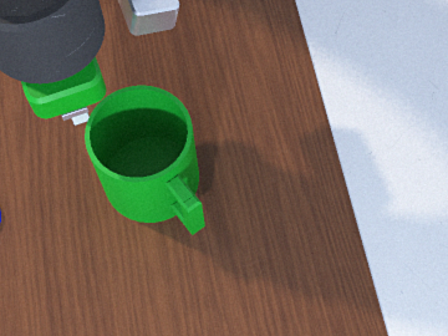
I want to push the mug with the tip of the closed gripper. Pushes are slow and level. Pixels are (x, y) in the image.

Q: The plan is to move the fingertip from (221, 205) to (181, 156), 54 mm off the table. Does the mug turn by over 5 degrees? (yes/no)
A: yes
